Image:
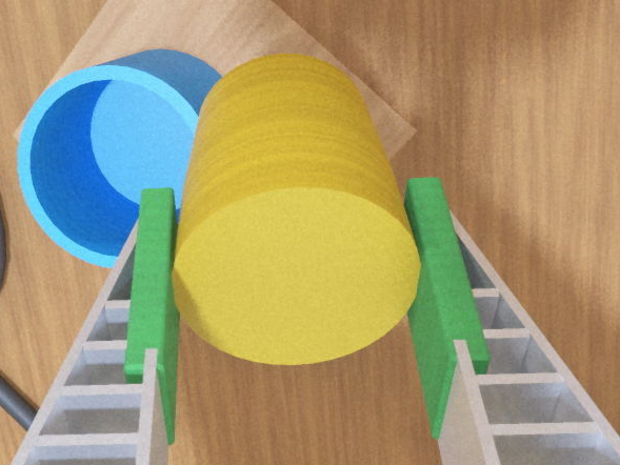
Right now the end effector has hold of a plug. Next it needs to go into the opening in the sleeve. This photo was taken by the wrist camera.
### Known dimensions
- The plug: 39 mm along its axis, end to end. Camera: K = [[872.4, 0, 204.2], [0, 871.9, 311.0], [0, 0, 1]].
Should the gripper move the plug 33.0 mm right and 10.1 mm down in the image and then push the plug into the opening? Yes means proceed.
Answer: No. That move goes the wrong way. Tilt the plug's back end 9.1 degrees left and 25.5 degrees up in the image, pivoting on its leading end. Move the plug 33.0 mm left and 10.1 mm down in the image. Then guide it straight in.

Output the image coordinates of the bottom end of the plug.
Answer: [281, 129]

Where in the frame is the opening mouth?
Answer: [114, 171]

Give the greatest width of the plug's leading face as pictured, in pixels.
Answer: 170

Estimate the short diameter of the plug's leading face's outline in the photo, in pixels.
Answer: 141

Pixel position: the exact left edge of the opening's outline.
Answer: [30, 167]

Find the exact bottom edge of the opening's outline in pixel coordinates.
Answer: [117, 256]

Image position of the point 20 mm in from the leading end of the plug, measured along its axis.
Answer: [287, 202]

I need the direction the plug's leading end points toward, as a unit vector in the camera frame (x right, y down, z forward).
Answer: [0.01, -0.72, 0.69]

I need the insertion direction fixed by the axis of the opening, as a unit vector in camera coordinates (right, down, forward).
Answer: [0.19, -0.35, 0.92]

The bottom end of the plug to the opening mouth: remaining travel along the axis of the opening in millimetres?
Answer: 7.0 mm

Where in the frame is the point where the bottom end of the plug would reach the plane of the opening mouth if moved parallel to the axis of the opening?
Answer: [285, 123]
